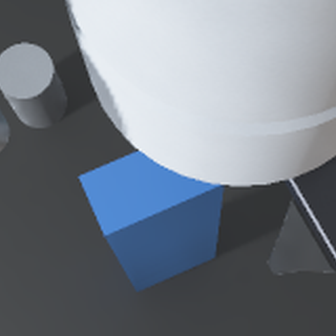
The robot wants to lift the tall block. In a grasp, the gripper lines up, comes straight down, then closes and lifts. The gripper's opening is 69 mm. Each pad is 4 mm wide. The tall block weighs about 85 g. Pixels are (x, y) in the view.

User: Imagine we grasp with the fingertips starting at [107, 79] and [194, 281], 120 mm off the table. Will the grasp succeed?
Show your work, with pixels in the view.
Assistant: Way in: clear.
The fingers overlap it by 4 mm from their tips.
Width at the pads: 19 mm
Once gripped, the pads press on it head-on.
Weight: about 85 g
Center of mass: [160, 225], 1 mm horizontally from the middle of where it's gripped
The pads can hold that.
Answer: Yes
